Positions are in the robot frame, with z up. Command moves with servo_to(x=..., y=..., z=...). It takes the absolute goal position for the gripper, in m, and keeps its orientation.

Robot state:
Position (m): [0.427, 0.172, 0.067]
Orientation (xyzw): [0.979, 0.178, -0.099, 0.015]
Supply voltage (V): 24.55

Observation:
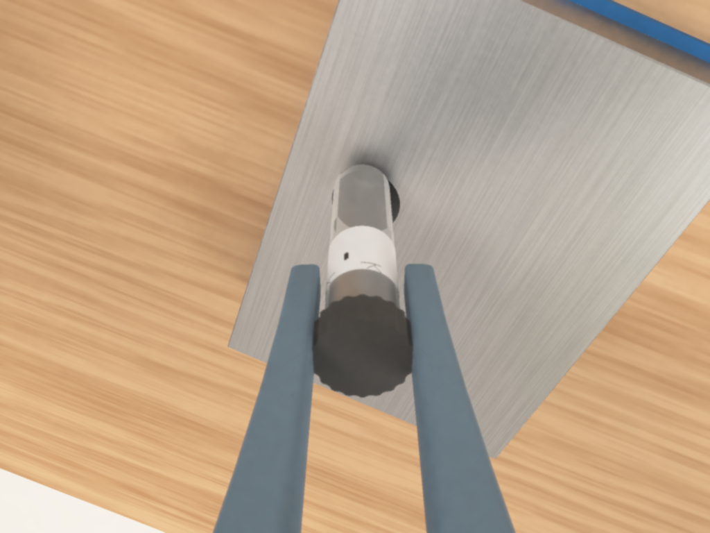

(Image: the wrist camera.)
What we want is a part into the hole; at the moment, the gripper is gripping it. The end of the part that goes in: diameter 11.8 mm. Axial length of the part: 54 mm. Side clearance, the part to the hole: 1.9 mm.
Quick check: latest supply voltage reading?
24.55 V
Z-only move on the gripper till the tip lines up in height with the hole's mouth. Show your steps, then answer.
Now at [0.427, 0.172, 0.067]
Move by [0.000, 0.000, -0.004]
x: 0.427 + 0.000 = 0.427
y: 0.172 + 0.000 = 0.172
z: 0.067 - 0.004 = 0.063
So: servo_to(x=0.427, y=0.172, z=0.063)
